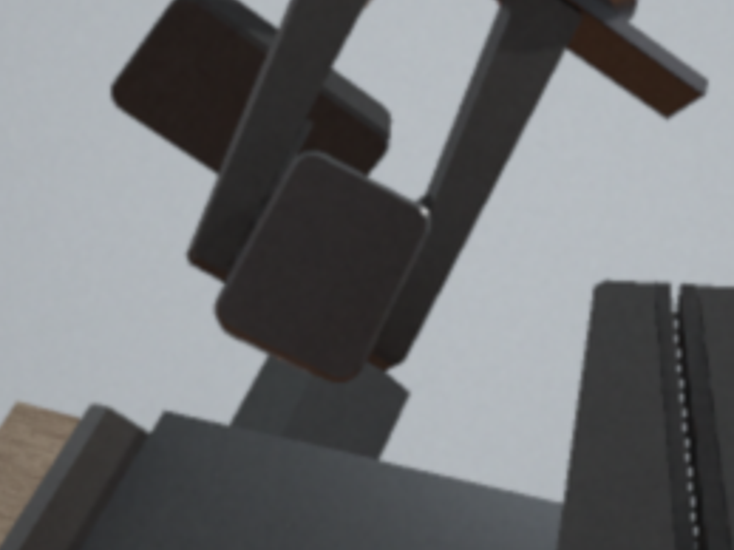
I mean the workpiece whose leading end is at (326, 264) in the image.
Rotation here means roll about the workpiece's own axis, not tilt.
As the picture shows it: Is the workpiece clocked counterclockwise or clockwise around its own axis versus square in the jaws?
Counterclockwise
